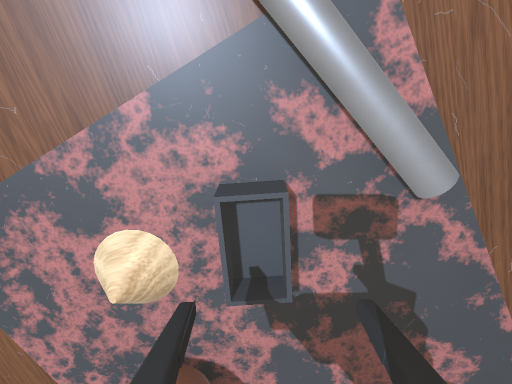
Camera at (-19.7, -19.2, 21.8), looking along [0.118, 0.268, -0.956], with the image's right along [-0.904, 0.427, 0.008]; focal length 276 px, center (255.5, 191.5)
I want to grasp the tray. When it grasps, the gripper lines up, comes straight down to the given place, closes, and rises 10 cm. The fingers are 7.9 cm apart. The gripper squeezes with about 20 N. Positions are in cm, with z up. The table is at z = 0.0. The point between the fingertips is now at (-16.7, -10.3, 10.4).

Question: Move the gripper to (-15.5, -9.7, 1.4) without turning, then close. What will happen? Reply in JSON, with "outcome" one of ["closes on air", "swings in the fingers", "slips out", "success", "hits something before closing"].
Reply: {"outcome": "success"}

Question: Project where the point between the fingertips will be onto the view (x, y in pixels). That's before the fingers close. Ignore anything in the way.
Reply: (256, 240)

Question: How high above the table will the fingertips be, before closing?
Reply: 1.4 cm

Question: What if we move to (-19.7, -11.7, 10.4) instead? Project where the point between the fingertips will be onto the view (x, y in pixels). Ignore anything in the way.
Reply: (322, 259)

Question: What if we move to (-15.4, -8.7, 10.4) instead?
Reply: (264, 338)

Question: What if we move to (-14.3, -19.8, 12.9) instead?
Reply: (96, 165)
